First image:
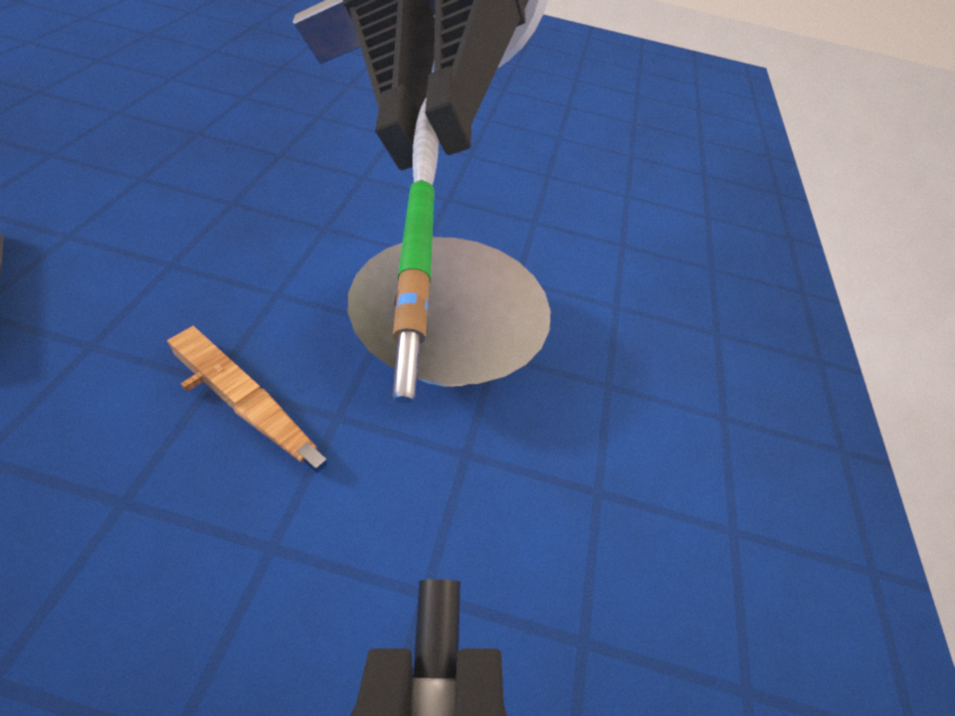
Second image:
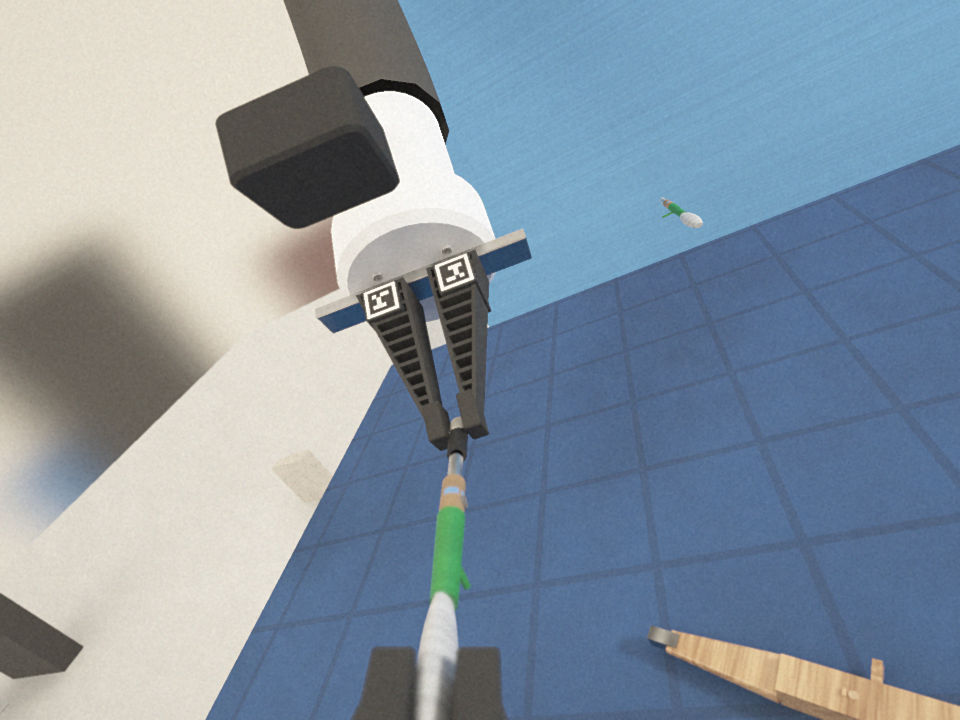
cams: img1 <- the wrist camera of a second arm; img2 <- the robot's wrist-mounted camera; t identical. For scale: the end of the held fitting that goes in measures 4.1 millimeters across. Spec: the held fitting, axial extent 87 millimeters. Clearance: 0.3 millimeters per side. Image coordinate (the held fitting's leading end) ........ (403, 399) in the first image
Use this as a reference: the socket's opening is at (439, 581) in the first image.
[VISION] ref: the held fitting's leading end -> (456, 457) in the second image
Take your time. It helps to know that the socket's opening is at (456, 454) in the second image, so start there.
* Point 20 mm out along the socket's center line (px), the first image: (444, 472)
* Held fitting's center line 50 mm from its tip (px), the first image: (420, 204)
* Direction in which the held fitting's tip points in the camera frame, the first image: [-0.01, 0.86, -0.50]
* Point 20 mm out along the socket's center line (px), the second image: (453, 486)
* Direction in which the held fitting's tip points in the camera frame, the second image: [0.00, -0.35, 0.94]
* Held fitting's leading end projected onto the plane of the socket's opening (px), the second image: (460, 414)
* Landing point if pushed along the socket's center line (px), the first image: (387, 569)

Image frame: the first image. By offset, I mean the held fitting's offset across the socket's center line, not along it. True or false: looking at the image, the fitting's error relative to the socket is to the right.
False

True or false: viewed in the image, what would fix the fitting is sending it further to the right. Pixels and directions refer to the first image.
True

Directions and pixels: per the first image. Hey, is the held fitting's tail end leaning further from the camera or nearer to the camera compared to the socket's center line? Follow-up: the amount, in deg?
0 degrees

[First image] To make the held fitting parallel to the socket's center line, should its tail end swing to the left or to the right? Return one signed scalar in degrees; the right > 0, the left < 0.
0

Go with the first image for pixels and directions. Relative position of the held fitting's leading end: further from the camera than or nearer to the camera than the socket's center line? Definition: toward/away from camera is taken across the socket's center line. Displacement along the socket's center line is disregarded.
Nearer

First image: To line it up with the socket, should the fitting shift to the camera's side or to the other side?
the other side
